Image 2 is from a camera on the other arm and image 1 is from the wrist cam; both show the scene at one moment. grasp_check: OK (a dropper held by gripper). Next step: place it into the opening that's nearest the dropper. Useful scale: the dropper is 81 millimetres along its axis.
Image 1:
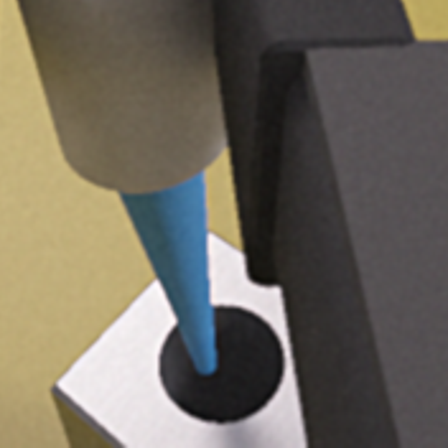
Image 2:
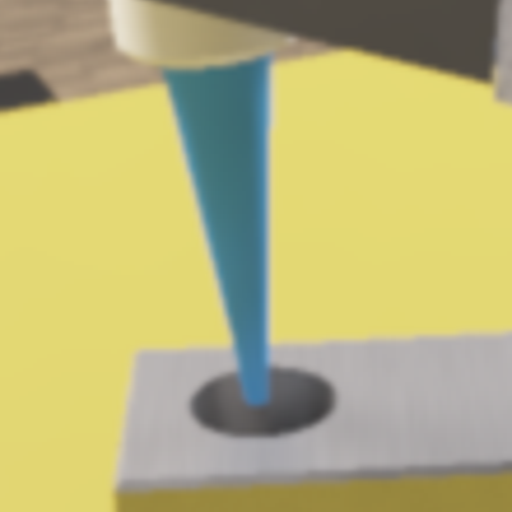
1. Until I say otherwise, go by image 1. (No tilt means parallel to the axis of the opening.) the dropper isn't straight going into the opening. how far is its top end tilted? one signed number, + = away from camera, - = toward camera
+2°

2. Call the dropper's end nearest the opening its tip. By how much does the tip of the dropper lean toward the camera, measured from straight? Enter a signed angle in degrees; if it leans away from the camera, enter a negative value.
2°

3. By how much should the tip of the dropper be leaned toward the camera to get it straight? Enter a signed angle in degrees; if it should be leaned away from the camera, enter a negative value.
-2°

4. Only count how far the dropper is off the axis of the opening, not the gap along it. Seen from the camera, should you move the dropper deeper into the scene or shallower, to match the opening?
Deeper

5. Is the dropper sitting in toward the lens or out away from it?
in

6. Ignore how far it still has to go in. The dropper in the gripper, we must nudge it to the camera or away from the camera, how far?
Away from the camera, 0.8 mm.

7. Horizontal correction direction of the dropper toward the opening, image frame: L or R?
R

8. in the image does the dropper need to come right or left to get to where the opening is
right
